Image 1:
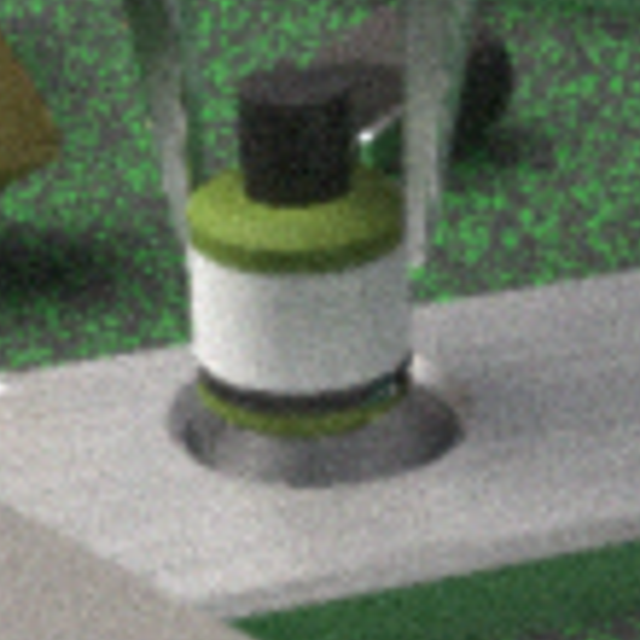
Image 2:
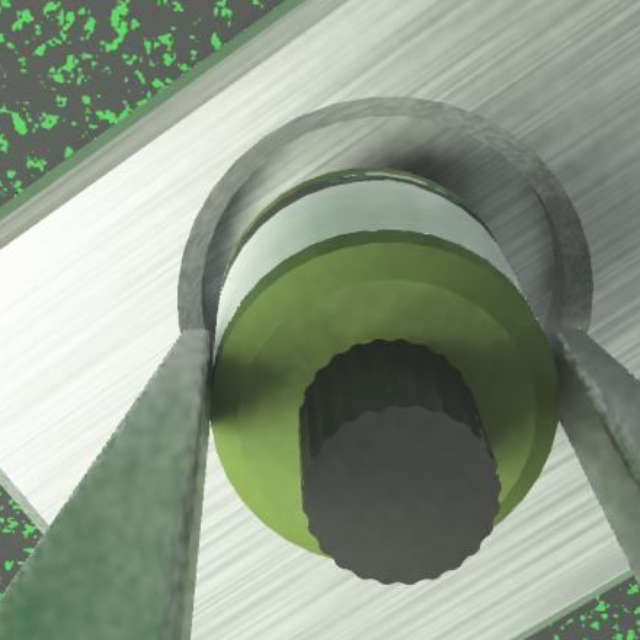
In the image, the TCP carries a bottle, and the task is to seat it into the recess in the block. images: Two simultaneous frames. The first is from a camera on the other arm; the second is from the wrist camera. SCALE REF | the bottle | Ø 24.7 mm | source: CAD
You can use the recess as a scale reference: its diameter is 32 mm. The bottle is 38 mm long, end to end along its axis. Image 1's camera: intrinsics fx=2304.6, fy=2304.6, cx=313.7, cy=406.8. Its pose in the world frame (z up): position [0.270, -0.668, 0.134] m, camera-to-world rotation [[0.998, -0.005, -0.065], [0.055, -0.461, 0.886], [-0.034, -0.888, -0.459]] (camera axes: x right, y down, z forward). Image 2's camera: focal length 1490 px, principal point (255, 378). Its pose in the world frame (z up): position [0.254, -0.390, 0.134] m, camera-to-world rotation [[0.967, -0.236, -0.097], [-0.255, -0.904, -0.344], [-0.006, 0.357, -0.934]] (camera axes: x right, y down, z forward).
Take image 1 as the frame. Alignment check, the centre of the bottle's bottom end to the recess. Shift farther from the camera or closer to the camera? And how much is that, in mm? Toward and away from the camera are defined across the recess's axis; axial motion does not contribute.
closer, 1 mm
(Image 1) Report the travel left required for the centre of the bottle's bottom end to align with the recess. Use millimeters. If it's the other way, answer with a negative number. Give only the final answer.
-2
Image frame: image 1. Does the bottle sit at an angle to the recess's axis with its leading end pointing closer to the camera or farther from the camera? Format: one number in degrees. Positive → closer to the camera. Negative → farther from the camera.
0
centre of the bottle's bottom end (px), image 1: (305, 397)
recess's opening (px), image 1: (320, 411)
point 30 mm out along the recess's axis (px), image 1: (311, 169)
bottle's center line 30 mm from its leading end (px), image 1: (295, 155)
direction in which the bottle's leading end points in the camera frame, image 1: [0.04, 0.89, 0.46]
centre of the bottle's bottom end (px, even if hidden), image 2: (363, 303)
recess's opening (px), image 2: (384, 304)
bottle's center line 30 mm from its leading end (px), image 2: (391, 444)
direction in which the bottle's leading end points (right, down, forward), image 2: [0.01, -0.36, 0.93]
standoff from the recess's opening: 1 mm
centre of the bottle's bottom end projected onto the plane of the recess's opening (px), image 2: (362, 298)
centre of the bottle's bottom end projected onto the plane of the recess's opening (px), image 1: (306, 407)
